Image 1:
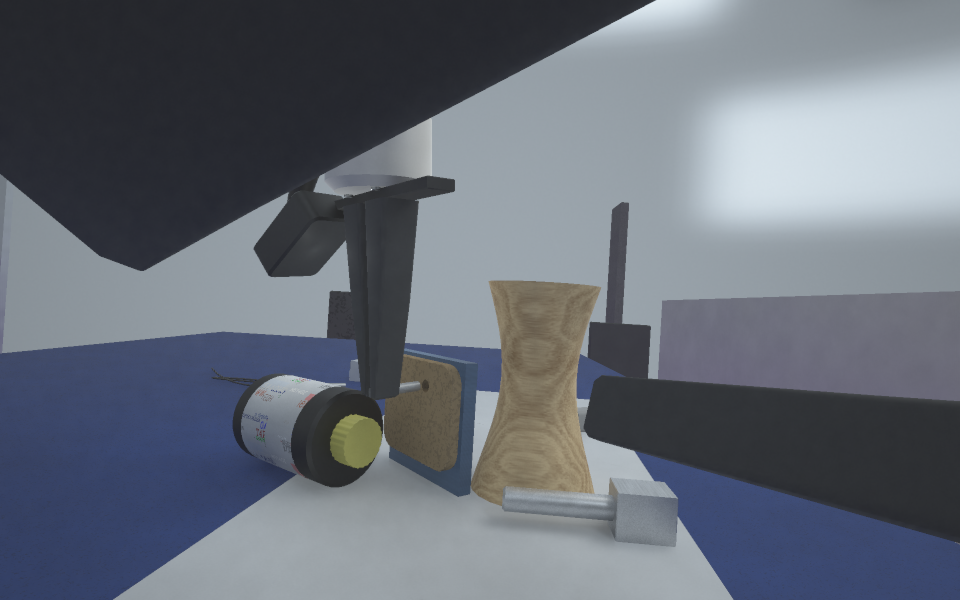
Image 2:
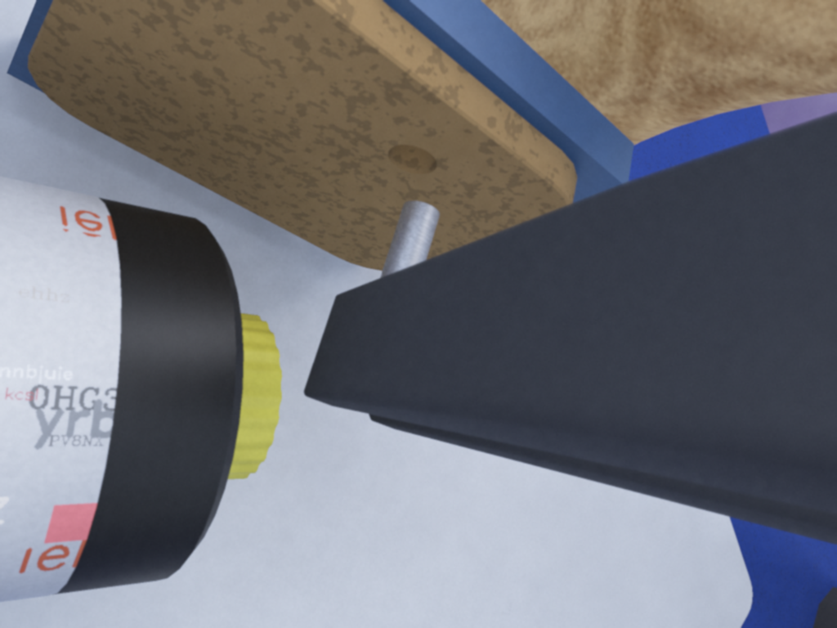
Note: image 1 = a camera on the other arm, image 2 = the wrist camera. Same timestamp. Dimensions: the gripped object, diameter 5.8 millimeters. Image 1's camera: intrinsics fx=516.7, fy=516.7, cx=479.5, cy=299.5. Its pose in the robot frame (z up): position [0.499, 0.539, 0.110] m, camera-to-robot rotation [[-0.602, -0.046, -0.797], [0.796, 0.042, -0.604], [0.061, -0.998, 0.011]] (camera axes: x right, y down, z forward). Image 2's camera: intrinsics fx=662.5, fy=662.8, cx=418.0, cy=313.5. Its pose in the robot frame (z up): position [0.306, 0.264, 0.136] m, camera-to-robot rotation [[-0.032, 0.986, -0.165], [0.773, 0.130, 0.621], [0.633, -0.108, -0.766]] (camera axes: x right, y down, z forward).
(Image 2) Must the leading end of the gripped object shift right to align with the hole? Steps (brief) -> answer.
Tip at (421, 209), hole at (412, 159)
Gap along the axis ≈ 7.4 mm
Pushed straight in, it lands at (432, 168)
Its miss has a component of 21.7 px right
Scale that way ≈ 6.39 px/mm
Offset = 21.7 / 6.39 = 3.4 mm
Final answer: No

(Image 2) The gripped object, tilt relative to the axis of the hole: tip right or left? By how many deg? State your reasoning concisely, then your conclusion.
Tip at (421, 209)
10 mm back along its center line: (403, 269)
If it were straight, that would be at (406, 268)
The difference has a component of 2.8 px left
At about 6.69 px/mm, that's 2.8 / 6.69 = 0.4 mm
Its tail end leans asin(0.4 / 10) = 2° that way, so its tip points right
Final answer: Right, 2°

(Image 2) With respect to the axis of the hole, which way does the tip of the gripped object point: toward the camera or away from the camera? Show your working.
Tip at (421, 209)
10 mm back along its center line: (403, 269)
If it were straight, that would be at (406, 268)
The difference has a component of 1.7 px away from the camera
At about 2.53 px/mm, that's 1.7 / 2.53 = 0.7 mm
Its tail end leans asin(0.7 / 10) = 4° that way, so its tip points toward the camera
Final answer: Toward

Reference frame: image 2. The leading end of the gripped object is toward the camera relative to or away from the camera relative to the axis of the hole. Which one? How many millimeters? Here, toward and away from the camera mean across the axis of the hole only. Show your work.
Image 2: tip at (421, 209), hole at (412, 159)
Image 1: tip at (417, 385), hole at (425, 386)
Let g be the gap along the axis, d the offset away from image 2's camera, and s the offset to the right in image 2
s ≈ 3.4 mm
In image 2 it looks 6.8 mm out along the axis: 0.86 g + 0.52 d - 0.01 s = 6.8
In image 1 it looks -0.4 mm across the axis (down is positive): 0.93 d - 0.38 s = -0.4
Solving: g = 7.4 mm, d = 1.0 mm
Final answer: Away, 1.0 mm
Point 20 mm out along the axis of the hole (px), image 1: (396, 387)
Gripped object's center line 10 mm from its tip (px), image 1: (403, 388)
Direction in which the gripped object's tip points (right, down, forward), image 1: [0.79, -0.03, 0.62]
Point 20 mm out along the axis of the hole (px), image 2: (380, 275)
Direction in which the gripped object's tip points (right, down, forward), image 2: [0.28, -0.93, 0.26]
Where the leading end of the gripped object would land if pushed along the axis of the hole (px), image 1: (428, 385)

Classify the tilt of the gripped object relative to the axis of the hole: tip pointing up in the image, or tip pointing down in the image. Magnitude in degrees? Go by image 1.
Up, 5°

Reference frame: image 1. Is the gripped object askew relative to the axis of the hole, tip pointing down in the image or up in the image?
Up
